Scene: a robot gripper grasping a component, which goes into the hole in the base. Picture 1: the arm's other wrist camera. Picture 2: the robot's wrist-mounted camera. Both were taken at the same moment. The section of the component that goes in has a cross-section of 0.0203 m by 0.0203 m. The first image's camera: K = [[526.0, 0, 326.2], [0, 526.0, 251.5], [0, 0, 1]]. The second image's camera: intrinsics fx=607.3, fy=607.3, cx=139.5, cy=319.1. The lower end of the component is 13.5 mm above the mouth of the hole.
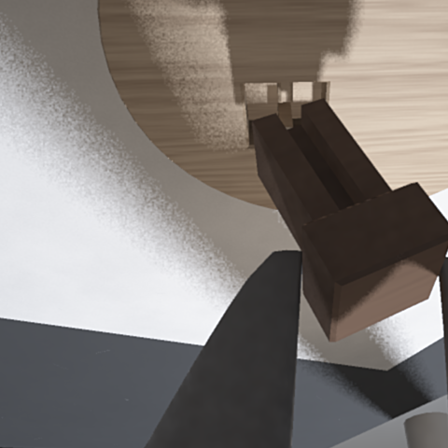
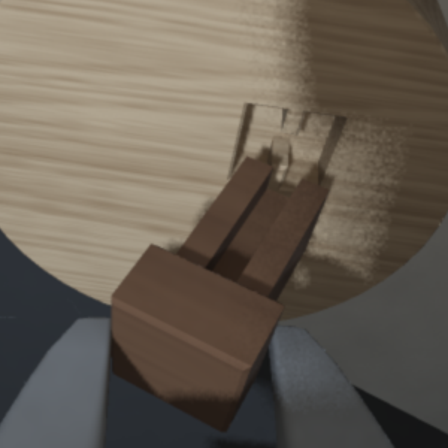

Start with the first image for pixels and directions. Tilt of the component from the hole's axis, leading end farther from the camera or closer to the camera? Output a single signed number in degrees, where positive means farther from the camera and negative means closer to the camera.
-1
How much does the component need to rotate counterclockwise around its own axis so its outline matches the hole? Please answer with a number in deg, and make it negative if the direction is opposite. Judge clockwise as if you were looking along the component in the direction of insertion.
-1
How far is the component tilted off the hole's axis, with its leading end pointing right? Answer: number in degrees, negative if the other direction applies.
-21
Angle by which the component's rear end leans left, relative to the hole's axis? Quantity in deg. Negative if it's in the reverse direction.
-21
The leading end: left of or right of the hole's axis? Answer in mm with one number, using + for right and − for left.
0.4
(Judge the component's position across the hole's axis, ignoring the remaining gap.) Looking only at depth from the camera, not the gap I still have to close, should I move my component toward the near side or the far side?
Toward the far side.
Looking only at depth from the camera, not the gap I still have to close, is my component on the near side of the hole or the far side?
It's on the near side.
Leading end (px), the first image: (289, 138)
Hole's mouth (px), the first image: (286, 117)
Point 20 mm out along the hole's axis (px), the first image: (290, 167)
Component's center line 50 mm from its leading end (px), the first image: (382, 280)
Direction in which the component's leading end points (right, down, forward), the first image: [-0.45, -0.75, 0.48]
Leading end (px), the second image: (277, 204)
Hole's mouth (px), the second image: (284, 152)
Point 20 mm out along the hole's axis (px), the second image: (282, 210)
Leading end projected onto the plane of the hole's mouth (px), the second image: (279, 166)
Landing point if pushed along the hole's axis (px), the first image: (286, 104)
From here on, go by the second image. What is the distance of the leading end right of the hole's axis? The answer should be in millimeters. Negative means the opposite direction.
-1.1
